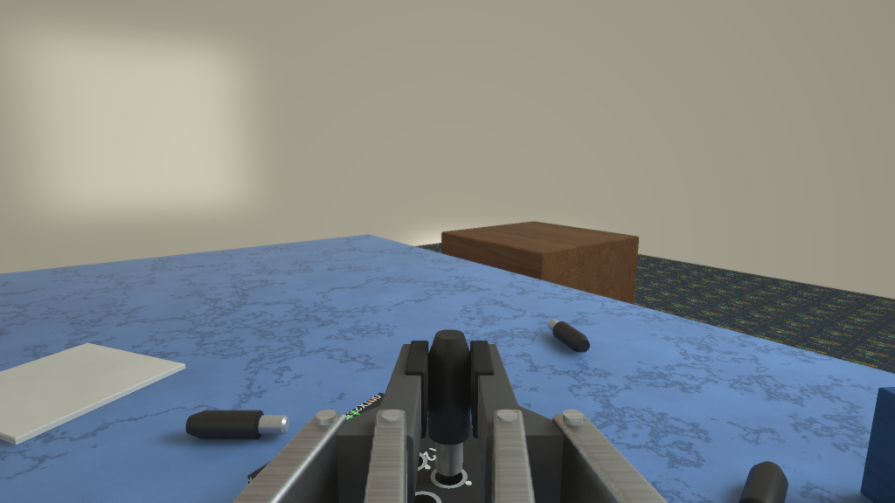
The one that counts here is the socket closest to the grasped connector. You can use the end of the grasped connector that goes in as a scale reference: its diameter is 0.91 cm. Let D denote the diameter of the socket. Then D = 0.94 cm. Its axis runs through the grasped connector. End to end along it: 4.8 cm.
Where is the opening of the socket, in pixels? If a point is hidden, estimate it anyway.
(448, 476)
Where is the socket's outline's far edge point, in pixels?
(448, 467)
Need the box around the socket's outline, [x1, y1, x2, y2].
[435, 467, 462, 485]
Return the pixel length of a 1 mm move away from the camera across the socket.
1.9
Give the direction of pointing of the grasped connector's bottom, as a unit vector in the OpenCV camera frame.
[-0.01, 0.98, 0.20]
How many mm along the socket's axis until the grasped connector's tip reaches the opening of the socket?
2.1 mm
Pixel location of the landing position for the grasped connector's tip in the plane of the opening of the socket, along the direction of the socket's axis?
(448, 476)
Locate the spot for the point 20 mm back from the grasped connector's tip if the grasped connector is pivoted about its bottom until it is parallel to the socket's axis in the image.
(448, 416)
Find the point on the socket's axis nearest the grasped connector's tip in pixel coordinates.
(448, 470)
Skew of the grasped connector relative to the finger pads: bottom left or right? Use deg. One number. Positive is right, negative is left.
0
